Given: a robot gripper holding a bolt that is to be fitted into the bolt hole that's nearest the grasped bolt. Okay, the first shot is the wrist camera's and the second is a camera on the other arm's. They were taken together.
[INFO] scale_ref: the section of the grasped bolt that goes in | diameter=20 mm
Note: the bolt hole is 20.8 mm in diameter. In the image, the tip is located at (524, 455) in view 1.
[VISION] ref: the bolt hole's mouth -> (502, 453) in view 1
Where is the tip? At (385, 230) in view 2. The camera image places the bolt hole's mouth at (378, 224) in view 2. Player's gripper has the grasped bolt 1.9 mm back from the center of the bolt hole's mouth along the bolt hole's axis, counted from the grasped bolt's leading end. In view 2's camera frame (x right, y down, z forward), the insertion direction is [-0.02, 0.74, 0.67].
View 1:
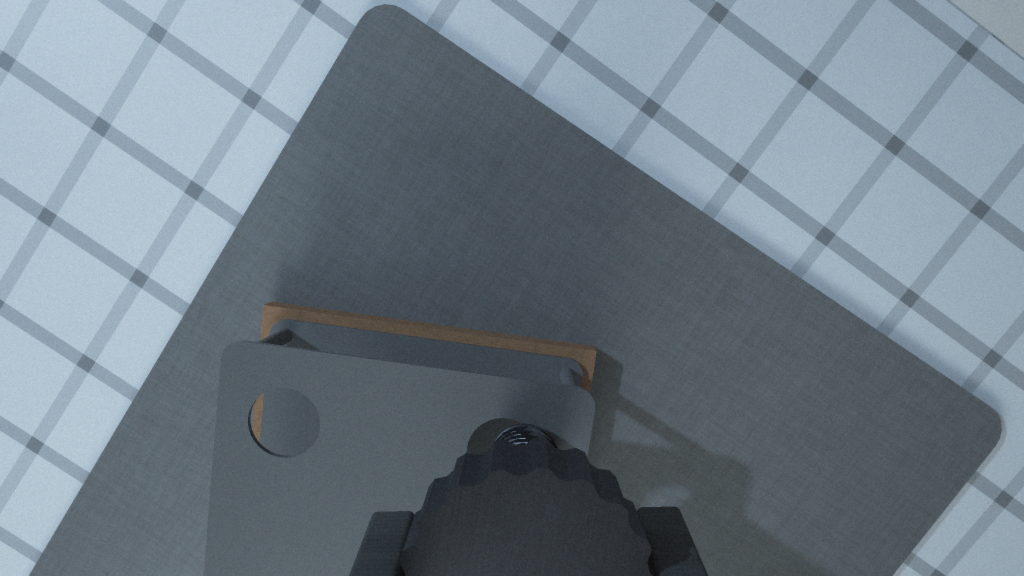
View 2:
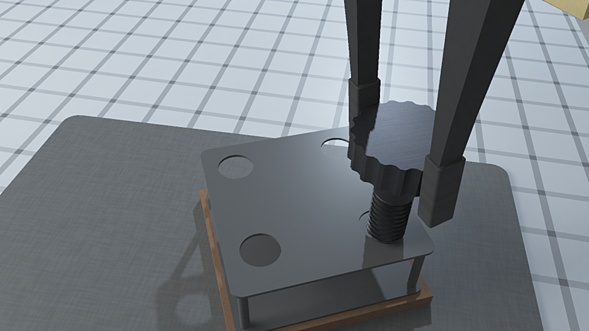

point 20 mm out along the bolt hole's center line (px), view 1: (500, 483)
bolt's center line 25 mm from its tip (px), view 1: (525, 495)
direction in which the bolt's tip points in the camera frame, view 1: [0.01, -0.13, 0.99]
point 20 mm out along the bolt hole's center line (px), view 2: (383, 197)
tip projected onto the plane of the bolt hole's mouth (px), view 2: (384, 232)
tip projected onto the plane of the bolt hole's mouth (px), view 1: (524, 452)
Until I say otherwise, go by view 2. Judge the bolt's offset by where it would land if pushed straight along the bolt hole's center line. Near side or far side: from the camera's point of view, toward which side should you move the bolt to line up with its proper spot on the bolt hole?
Far side
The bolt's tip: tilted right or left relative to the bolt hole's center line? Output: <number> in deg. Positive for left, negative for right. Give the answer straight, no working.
0
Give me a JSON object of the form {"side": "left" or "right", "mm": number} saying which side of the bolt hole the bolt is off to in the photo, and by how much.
{"side": "right", "mm": 4}
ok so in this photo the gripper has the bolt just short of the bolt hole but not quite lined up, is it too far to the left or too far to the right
too far to the right
